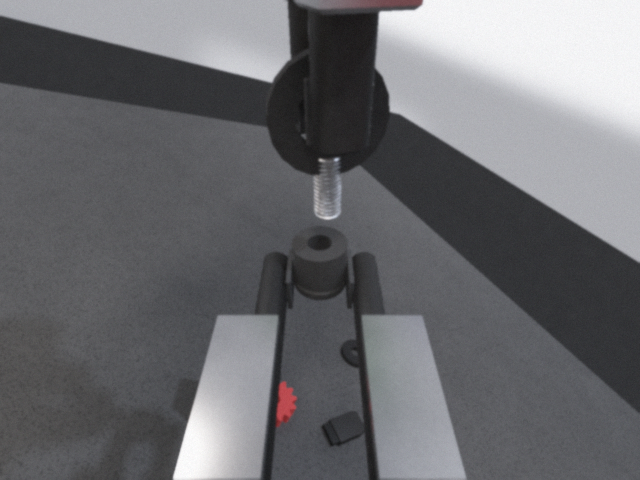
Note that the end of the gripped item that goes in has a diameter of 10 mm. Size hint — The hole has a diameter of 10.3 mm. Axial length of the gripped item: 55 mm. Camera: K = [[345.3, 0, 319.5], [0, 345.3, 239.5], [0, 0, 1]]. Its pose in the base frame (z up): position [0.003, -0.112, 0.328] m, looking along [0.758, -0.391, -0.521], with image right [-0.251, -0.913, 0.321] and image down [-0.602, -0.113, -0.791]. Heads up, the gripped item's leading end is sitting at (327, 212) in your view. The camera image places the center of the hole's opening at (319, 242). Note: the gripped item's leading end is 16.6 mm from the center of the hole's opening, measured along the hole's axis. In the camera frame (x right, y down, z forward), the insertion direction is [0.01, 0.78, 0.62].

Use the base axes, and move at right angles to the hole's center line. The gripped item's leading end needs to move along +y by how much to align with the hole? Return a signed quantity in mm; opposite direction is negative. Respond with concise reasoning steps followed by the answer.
Move right ≈ -3.1 mm, along [-0.26, -0.91, 0.33]
Move farther from the camera ≈ 2.4 mm, along [0.97, -0.24, 0.09]
y: -3.1 × -0.91 + 2.4 × -0.24 = 2.2 mm
Final answer: 2.2
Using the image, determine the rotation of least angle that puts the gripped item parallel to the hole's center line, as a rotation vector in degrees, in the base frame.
[0, 0, 0]
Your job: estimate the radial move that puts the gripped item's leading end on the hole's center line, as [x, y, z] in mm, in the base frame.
[3.1, 2.2, -0.8]
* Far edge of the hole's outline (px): (319, 235)
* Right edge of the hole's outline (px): (332, 242)
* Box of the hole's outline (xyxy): [307, 235, 332, 250]
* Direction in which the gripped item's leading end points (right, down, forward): [0.01, 0.78, 0.62]
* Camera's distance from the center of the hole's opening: 14.2 cm
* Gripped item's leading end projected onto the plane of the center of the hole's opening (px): (327, 246)
